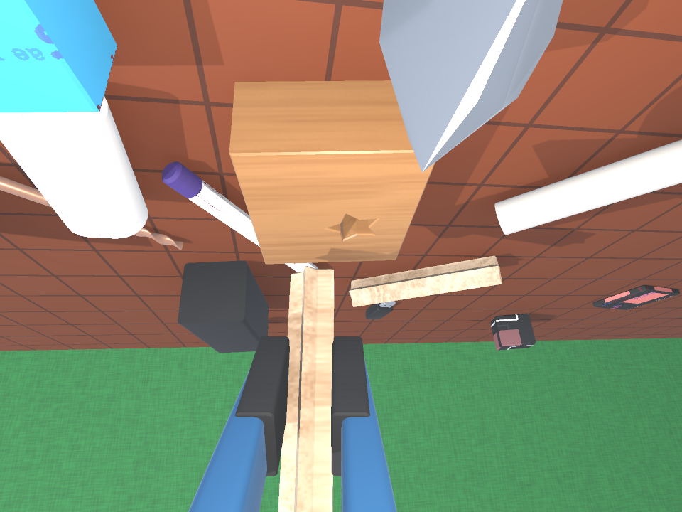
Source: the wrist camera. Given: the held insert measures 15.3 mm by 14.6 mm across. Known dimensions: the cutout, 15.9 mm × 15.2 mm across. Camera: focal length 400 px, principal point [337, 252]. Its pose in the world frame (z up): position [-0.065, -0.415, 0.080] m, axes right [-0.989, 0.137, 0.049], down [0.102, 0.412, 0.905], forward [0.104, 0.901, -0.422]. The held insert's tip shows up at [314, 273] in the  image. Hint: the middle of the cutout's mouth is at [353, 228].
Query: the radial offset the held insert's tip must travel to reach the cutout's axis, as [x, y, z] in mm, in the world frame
[-15.2, -16.2, 0.0]
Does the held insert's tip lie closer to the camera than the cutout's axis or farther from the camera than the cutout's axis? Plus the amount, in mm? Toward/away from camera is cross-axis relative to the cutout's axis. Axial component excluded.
18.0 mm farther
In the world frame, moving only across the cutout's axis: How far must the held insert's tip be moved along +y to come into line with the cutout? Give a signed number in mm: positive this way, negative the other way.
-16.2
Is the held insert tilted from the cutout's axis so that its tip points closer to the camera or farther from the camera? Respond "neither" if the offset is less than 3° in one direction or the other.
neither
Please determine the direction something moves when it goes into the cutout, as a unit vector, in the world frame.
[0.00, 0.00, -1.00]
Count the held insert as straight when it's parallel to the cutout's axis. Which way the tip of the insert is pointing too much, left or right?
It points too much to the right.
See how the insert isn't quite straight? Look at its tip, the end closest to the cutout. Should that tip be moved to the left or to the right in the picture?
Left
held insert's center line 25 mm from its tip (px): [312, 348]
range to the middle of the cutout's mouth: 12.2 cm
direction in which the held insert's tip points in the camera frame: [0.00, -0.91, 0.40]
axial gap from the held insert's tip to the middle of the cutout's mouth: 6.8 mm
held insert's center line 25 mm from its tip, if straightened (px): [316, 347]
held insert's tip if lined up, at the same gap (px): [354, 248]
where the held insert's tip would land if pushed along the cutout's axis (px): [314, 254]
